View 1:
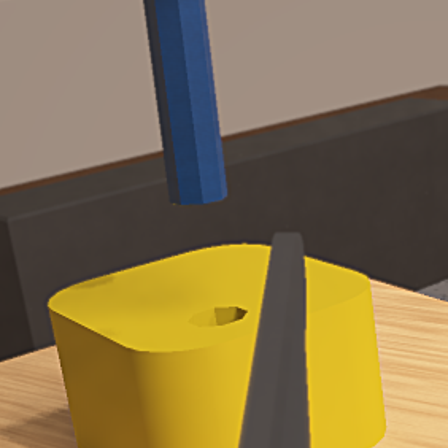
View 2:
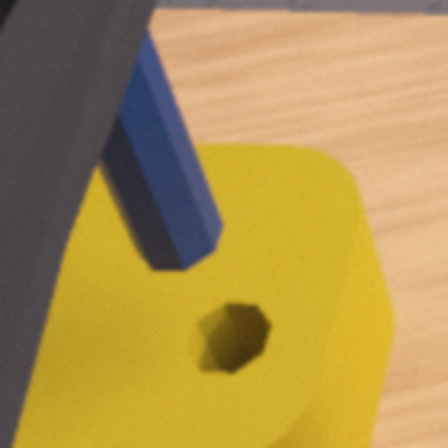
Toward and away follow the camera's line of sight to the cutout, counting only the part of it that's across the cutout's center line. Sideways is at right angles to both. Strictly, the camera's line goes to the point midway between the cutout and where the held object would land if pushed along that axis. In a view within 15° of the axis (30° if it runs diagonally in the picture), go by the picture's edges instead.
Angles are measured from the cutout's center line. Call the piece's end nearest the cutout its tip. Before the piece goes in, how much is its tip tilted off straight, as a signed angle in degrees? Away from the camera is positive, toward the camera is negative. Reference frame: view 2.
-2°
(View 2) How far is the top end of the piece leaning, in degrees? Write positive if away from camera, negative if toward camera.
+2°
